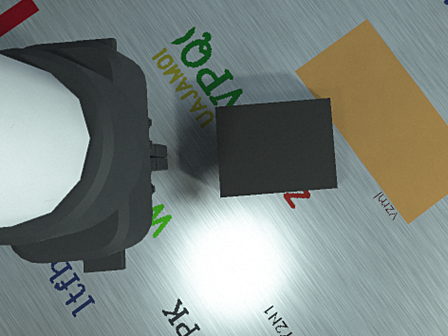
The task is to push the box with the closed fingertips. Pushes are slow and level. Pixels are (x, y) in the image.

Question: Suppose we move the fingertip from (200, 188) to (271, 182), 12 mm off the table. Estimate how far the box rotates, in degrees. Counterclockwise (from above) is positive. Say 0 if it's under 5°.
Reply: 22
